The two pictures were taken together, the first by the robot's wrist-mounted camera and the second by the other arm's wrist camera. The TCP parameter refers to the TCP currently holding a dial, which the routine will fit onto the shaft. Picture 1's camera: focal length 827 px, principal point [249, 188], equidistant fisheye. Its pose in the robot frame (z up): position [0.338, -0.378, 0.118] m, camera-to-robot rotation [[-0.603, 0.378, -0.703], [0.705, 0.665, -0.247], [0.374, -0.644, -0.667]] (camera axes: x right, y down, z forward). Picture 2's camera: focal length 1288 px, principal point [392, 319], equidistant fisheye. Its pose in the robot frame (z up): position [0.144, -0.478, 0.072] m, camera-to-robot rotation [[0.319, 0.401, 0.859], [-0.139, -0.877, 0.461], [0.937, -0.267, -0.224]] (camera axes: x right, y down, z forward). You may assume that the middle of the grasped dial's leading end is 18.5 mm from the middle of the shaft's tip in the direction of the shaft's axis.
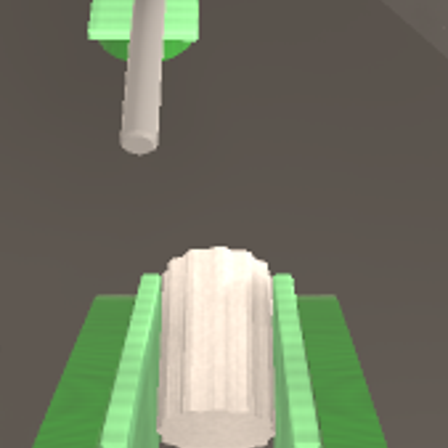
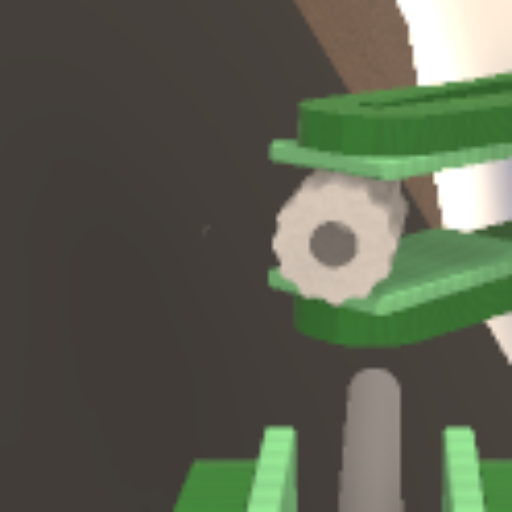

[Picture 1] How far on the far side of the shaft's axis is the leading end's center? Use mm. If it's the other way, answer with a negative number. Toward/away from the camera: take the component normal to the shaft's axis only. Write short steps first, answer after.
Picture 1: leading end at [217, 277], shaft at [138, 145]
Picture 2: leading end at [333, 244], shaft at [374, 389]
Let g be the gap along the axis, d the offset away from picture 1's camera, and s the offset to the right in picture 1
s ≈ 11.4 mm
In picture 1 it looks 17.0 mm out along the axis: 0.79 g + 0.61 d - 0.04 s = 17.0
In picture 2 it looks -5.4 mm across the axis (right is positive): -1.0 d - 0.07 s = -5.4
Solving: g = 18.5 mm, d = 4.6 mm
Answer: 4.6
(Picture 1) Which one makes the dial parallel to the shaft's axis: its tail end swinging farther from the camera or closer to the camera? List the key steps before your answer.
Leading end at [217, 277]
20 mm back along its center line: [216, 413]
If it were straight, that would be at [219, 417]
The difference has a component of 3.8 px closer to the camera
At about 2.7 px/mm, that's 3.8 / 2.7 = 1.4 mm
Its tail end leans asin(1.4 / 20) = 4° that way, so its leading end points farther from the camera
Answer: farther
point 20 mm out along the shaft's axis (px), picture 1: [131, 267]
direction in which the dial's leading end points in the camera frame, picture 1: [-0.01, -0.77, 0.63]
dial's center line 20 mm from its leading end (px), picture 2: [351, 210]
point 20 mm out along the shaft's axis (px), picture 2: [376, 331]
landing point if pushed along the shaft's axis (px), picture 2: [325, 288]
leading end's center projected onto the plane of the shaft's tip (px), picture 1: [216, 167]
